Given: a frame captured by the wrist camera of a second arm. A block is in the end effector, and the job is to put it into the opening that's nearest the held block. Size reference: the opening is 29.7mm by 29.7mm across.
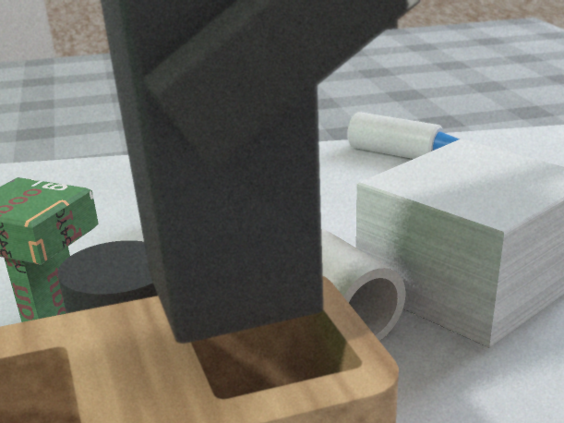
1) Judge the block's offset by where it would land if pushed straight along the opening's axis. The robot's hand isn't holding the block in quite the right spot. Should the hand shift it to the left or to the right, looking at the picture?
It should shift it to the right.

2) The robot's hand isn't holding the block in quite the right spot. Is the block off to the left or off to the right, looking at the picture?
It's off to the left.

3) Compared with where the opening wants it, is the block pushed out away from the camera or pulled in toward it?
Pushed out

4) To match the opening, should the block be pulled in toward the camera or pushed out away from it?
Pulled in

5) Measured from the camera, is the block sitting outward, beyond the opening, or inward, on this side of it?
Outward

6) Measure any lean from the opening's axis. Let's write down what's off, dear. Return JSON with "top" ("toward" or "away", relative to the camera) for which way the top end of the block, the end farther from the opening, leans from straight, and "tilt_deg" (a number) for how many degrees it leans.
{"top": "toward", "tilt_deg": 2}

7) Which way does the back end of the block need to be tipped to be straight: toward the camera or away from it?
The back end needs to be tipped away from the camera.

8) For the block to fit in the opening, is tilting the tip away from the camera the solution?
No
